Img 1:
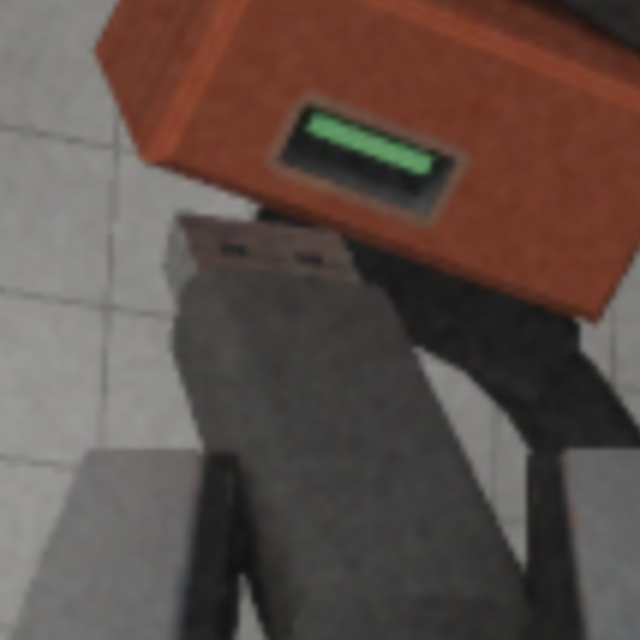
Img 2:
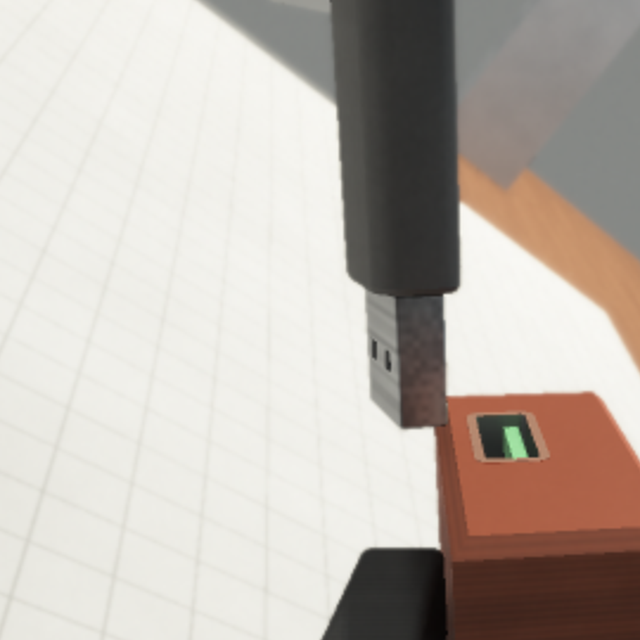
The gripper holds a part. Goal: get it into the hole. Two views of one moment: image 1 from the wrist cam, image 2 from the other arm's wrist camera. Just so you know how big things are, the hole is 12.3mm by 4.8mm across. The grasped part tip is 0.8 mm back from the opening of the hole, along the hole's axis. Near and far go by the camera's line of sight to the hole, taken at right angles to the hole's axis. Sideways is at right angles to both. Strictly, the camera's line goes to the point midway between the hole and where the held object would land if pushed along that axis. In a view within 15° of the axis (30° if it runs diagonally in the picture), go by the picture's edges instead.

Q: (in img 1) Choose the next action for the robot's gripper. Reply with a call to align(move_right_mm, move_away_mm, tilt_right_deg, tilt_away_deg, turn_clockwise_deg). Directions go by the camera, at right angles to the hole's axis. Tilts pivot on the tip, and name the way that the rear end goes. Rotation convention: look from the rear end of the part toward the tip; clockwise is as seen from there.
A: align(10.1, -1.4, 2, 3, 14)
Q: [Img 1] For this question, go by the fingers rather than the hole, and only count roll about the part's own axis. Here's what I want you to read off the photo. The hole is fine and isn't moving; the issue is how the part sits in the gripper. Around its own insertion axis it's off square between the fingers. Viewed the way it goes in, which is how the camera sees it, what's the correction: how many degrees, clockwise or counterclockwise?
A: 13.1 degrees counterclockwise
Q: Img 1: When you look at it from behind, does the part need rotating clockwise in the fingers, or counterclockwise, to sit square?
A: counterclockwise
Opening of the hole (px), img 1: (368, 160)
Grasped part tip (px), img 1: (250, 249)
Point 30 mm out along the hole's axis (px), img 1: (489, 365)
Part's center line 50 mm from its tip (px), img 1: (403, 628)
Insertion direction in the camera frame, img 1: [-0.25, -0.47, 0.85]
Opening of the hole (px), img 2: (506, 435)
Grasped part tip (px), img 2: (407, 413)
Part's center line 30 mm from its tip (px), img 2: (393, 69)
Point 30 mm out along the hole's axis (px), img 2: (500, 84)
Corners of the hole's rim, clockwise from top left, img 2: (475, 416), (524, 414), (540, 457), (485, 459)
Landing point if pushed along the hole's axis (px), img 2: (408, 421)
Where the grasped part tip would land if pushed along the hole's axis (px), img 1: (248, 244)
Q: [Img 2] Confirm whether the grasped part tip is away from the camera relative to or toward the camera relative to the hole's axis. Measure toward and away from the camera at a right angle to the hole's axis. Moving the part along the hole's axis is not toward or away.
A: Away
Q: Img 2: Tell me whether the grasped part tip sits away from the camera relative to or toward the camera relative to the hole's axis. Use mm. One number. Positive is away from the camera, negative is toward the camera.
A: 4.8
